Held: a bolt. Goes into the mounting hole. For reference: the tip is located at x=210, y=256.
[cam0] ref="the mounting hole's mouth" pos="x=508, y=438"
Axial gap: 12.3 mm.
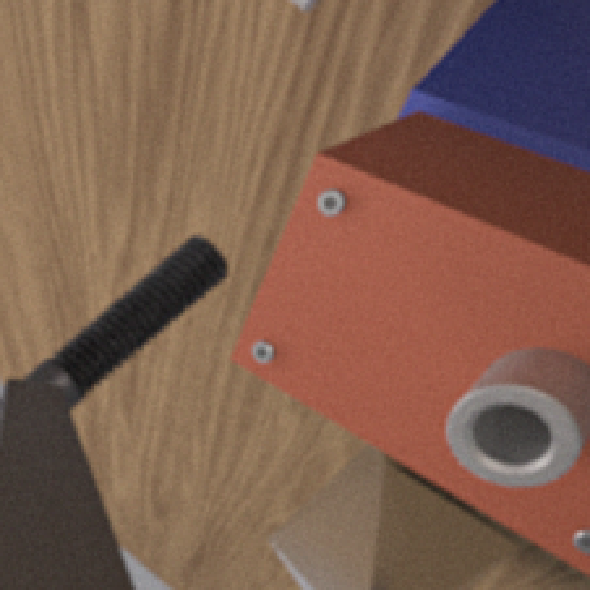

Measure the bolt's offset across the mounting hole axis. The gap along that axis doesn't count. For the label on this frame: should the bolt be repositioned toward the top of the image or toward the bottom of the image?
Bottom
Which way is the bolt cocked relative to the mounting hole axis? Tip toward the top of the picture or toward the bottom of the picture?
up
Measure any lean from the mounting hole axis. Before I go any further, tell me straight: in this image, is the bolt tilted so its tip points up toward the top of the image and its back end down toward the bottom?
Yes
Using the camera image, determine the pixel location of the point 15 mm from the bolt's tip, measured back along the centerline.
x=129, y=324
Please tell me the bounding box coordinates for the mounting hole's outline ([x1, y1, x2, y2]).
[470, 407, 549, 468]
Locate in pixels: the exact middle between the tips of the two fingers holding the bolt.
x=15, y=418
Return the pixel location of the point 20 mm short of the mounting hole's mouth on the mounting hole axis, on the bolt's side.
x=455, y=511
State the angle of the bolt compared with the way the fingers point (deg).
54°
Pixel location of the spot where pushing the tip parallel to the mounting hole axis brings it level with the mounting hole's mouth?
x=255, y=233
